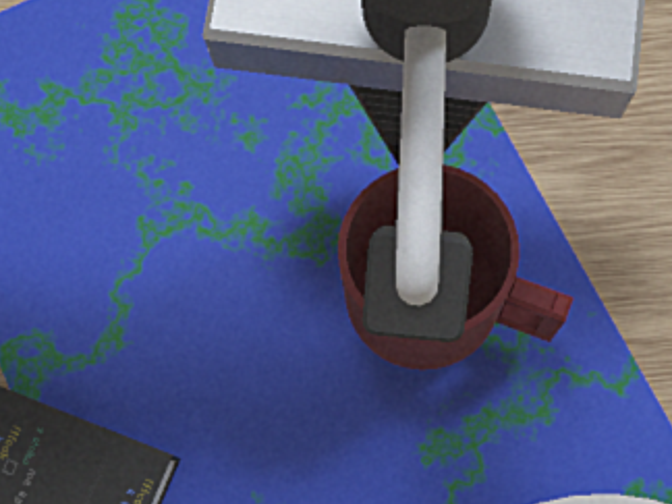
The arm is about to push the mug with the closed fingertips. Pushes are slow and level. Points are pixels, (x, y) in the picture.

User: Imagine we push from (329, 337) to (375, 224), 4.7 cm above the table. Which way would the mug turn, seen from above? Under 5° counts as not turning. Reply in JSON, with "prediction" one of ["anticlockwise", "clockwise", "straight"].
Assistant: {"prediction": "clockwise"}
